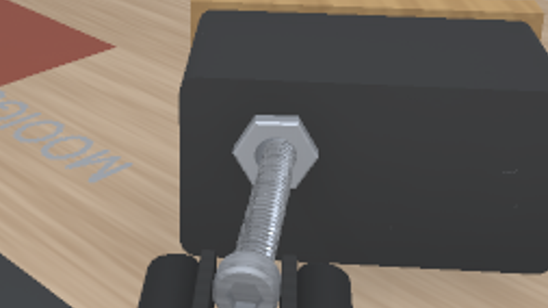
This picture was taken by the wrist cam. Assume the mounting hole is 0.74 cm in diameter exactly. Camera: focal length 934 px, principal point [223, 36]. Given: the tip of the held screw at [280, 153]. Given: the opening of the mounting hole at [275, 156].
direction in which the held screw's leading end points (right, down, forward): [0.17, -0.36, 0.92]
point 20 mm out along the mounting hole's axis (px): [272, 218]
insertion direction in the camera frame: [0.07, -0.37, 0.93]
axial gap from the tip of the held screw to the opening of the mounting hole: 0.4 mm
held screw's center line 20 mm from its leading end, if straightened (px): [278, 215]
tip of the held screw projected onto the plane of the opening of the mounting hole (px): [280, 151]

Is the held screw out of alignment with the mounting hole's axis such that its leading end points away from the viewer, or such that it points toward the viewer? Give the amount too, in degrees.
0°

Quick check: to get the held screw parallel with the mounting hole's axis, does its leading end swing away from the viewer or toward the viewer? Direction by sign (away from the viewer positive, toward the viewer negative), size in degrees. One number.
0

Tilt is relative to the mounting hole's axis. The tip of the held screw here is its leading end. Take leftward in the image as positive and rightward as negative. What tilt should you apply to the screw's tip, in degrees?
6°

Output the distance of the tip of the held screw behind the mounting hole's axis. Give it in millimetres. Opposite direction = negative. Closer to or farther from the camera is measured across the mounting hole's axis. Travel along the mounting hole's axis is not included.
-0.9

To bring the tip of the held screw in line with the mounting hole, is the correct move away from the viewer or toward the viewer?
away
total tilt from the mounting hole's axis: 6°
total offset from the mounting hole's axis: 1.2 mm
